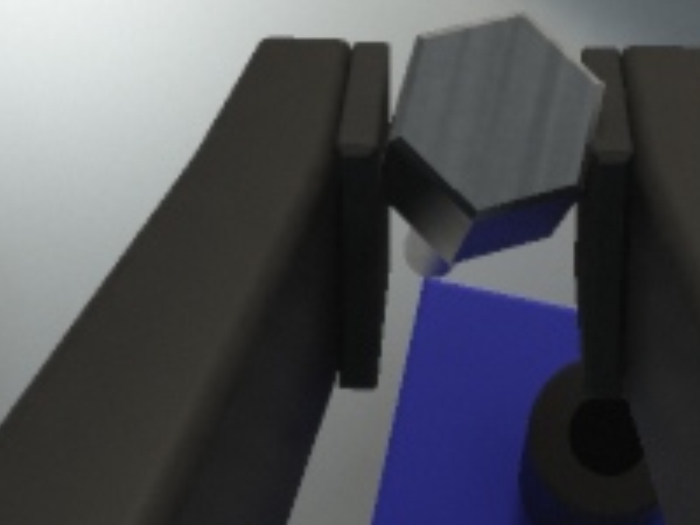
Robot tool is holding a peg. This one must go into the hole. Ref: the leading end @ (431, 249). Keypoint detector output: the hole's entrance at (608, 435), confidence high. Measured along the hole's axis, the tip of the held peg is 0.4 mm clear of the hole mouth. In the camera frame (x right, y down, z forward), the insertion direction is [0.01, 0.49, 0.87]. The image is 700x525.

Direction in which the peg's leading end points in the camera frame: [-0.10, 0.43, 0.90]
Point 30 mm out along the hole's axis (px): (647, 334)
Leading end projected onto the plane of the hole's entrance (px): (431, 251)
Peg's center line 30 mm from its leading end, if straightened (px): (429, 113)
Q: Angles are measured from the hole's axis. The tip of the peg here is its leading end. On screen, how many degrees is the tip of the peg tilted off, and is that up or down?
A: 4°, up
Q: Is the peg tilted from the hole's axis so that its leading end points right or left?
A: Left
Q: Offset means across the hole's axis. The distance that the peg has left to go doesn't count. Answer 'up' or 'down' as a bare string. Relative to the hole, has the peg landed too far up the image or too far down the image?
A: up
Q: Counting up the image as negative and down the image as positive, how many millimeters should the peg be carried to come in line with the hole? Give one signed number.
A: +14 mm
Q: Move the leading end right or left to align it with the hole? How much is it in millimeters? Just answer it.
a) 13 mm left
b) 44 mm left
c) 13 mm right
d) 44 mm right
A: c
